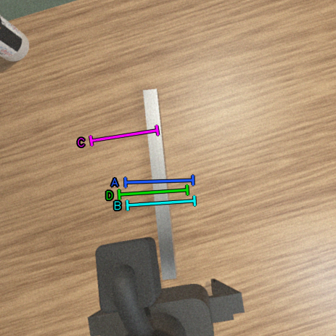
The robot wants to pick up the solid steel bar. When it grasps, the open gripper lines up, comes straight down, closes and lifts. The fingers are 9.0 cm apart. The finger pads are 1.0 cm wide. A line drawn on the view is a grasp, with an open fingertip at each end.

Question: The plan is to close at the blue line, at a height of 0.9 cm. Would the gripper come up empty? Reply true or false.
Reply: false
